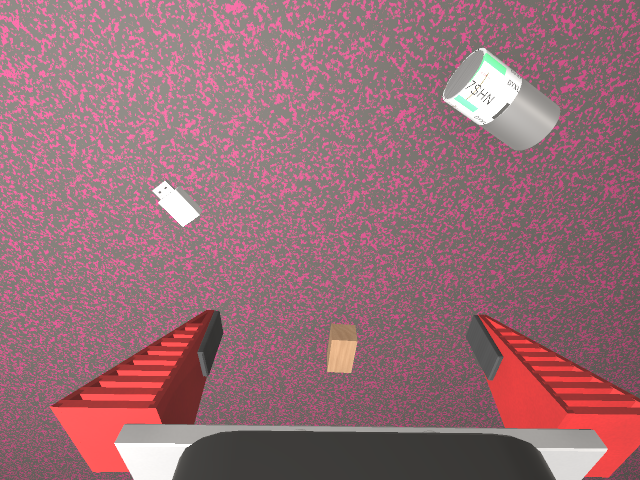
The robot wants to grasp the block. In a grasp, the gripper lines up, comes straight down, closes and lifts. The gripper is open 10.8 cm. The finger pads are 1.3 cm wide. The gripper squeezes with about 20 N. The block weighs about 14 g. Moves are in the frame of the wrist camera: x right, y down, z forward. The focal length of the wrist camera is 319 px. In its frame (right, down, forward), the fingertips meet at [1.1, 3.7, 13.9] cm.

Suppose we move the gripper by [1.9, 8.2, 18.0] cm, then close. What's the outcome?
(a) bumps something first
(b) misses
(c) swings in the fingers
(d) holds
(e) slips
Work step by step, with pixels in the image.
Open fingertips: [295, 357] and [403, 359]
Their height above the table: 1.4 cm
Way in: clear.
The fingers overlap it by 0.7 cm from their tips.
Width at the pads: 2.4 cm
Once gripped, the pads press on it about 5° from head-on.
Weight: about 14 g
Center of mass: [341, 348], 1.0 cm horizontally from the middle of where it's gripped
The pads can hold that.
Answer: d
